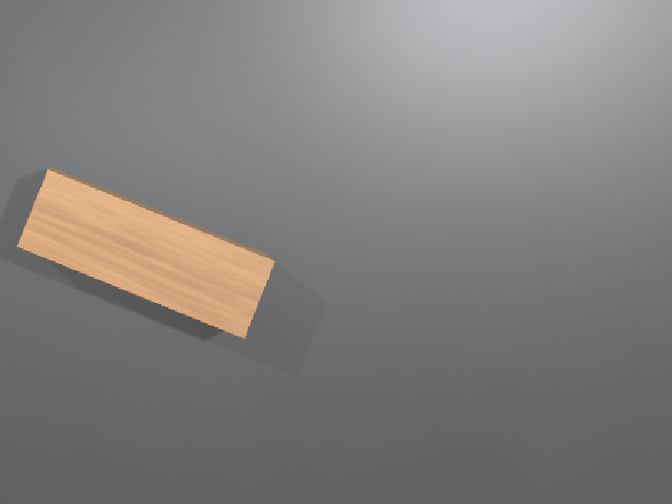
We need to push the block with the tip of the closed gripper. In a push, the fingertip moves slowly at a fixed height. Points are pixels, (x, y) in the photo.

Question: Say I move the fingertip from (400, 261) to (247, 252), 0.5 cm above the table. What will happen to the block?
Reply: It slides along with almost no turn.

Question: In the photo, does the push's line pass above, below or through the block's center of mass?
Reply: Through it

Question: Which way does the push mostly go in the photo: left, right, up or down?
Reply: left
